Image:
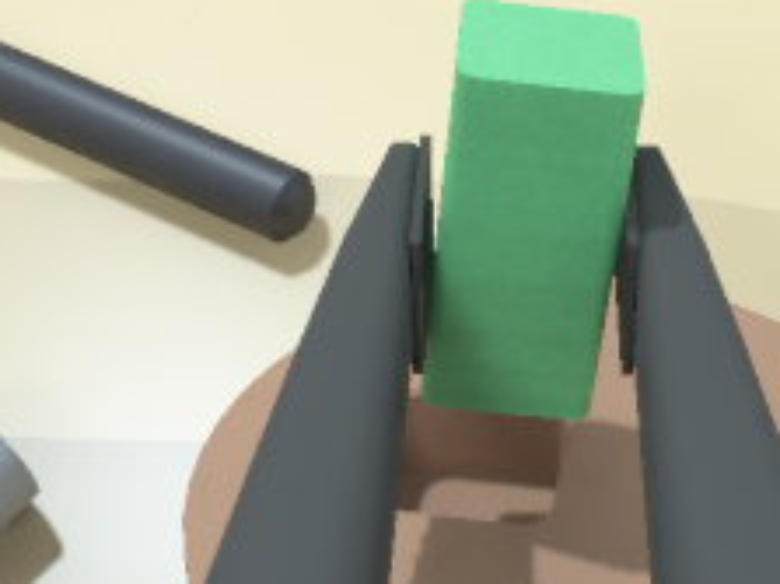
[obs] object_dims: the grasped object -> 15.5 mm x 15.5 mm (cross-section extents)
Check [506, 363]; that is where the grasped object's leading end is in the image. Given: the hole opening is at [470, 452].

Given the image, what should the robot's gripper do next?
Tilt the grasped object's back end 6 degrees left, pivoting on its tip. Turn it 9 degrees clockwise, as seen from its back end. Shift the grasped object 3 mm left. Then guide it straight in.
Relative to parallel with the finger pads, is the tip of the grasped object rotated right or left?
left
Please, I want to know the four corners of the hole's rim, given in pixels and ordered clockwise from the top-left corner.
[400, 387], [572, 405], [547, 522], [361, 502]
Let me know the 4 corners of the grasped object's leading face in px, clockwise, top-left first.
[427, 309], [586, 325], [590, 421], [419, 405]
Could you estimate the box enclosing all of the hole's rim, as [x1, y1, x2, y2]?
[361, 387, 572, 522]
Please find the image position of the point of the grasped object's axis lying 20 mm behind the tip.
[532, 178]
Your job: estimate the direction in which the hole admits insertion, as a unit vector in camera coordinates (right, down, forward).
[-0.02, 0.82, 0.57]
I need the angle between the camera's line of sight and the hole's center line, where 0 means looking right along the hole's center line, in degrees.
50 degrees
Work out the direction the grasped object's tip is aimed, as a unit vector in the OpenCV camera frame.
[-0.13, 0.84, 0.53]
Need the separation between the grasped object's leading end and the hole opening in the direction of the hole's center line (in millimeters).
11 mm
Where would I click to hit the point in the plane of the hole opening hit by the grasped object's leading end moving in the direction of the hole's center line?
[505, 456]
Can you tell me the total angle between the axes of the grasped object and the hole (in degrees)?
7 degrees
